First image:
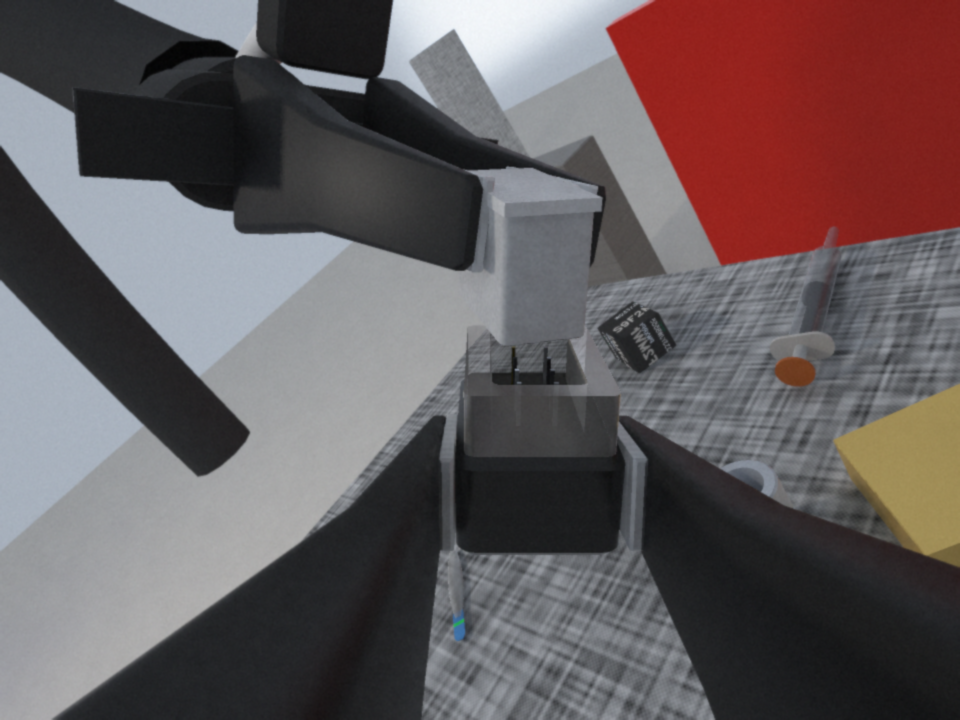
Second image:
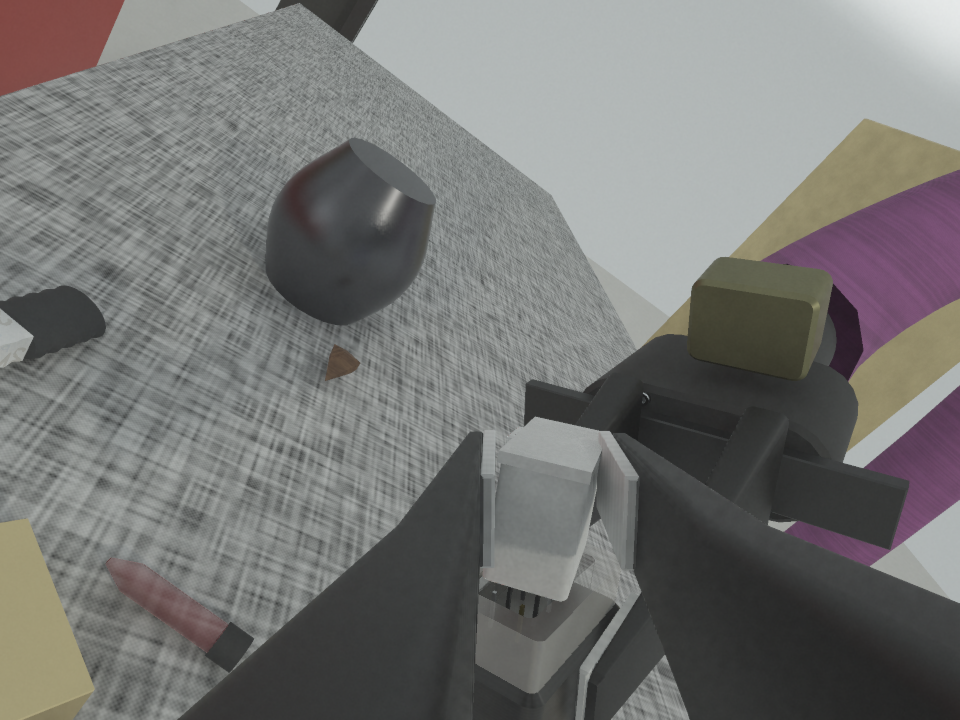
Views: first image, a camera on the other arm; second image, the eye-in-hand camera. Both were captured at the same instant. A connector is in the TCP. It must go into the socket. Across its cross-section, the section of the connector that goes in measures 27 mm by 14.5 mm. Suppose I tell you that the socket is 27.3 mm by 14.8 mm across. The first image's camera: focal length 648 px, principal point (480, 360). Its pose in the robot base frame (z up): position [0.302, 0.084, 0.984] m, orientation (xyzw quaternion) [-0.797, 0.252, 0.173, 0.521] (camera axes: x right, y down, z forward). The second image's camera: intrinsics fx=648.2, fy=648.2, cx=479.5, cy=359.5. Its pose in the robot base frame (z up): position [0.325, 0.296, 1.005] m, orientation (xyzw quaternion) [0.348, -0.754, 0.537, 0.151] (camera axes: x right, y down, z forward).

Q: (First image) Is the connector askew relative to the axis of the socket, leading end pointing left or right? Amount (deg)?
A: Left, 1°
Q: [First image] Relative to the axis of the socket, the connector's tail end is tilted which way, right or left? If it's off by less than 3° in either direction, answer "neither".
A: neither
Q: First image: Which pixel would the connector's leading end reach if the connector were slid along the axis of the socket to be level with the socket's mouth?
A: (515, 346)
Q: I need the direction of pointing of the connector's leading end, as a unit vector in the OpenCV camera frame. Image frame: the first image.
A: [-0.01, 0.91, 0.42]
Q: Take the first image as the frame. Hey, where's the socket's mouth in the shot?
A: (533, 355)
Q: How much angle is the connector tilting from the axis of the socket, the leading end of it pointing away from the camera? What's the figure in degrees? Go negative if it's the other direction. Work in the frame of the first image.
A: 5
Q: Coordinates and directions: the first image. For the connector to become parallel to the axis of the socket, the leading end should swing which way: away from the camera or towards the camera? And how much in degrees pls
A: Towards, 5°
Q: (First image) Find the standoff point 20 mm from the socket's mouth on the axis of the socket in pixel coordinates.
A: (537, 238)
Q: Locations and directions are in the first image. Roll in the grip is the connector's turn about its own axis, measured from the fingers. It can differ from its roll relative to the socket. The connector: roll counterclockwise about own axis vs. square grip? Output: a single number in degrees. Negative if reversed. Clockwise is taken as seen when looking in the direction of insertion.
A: -15
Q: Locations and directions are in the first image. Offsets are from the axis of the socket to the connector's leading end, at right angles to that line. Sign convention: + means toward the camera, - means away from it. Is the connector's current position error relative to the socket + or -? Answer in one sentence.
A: The error is -.
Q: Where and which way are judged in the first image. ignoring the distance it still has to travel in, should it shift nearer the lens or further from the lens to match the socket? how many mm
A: nearer the lens, 4.6 mm
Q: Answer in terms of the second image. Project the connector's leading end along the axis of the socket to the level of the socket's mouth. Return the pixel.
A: (534, 588)
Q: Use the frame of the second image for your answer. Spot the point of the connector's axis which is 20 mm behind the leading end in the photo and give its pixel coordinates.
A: (557, 454)
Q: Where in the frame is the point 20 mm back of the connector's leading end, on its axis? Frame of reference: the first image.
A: (519, 198)
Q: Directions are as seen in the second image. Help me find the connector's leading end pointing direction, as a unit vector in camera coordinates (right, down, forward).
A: [-0.15, 0.98, 0.15]
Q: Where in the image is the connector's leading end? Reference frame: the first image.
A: (516, 313)
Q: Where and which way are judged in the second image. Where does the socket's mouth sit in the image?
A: (533, 571)
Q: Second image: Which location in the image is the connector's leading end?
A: (538, 558)
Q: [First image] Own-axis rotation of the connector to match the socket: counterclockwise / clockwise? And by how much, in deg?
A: Clockwise, 17°
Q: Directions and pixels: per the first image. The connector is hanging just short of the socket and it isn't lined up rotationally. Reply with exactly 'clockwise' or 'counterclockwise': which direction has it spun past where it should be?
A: counterclockwise
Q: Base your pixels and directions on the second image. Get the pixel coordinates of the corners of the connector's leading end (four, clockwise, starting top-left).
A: (517, 522), (587, 541), (565, 604), (479, 578)
